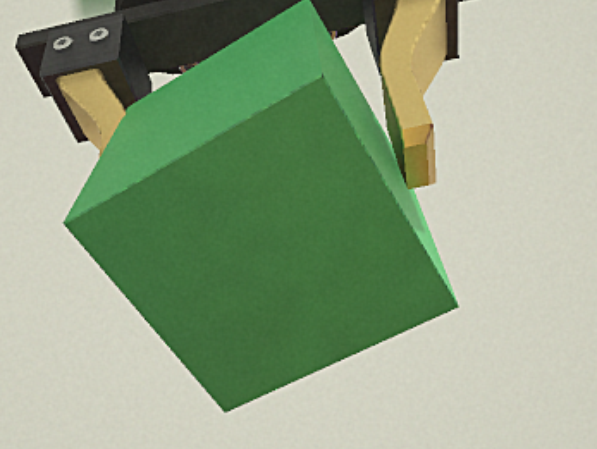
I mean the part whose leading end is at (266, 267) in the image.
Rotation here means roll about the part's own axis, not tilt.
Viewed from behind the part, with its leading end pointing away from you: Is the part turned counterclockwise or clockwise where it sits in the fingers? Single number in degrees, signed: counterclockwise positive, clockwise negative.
-18

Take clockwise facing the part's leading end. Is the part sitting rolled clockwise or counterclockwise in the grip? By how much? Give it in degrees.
18° counterclockwise

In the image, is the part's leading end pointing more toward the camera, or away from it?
Toward

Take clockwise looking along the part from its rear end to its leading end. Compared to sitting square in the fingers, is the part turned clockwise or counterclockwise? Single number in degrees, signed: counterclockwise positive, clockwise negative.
-18

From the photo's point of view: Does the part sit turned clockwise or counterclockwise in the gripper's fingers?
Counterclockwise
